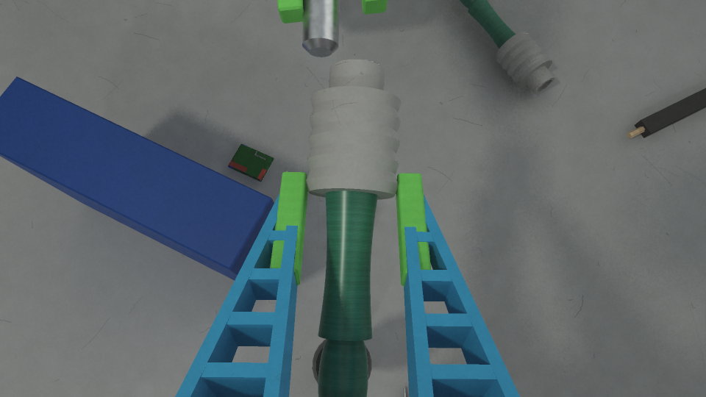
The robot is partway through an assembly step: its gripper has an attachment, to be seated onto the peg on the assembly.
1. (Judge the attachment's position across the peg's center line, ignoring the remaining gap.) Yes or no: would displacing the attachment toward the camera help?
Yes

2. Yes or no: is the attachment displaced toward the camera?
No

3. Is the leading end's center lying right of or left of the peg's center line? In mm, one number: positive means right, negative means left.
+9

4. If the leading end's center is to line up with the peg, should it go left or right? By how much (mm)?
Left, 9 mm

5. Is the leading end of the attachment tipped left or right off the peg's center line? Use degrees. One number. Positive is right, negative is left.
+2.0

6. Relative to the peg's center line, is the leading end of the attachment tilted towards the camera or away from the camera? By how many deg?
Away, 0.4 degrees
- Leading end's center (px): (357, 69)
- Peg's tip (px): (320, 52)
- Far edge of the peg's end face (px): (320, 57)
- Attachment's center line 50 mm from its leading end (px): (348, 272)
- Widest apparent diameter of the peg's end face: 23 px
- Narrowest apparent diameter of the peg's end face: 10 px
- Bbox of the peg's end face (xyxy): [308, 47, 331, 57]
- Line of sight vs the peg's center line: 66.6 degrees
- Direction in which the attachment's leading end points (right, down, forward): [0.04, -0.99, 0.12]
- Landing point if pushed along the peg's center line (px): (357, 59)
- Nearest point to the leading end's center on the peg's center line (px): (320, 62)
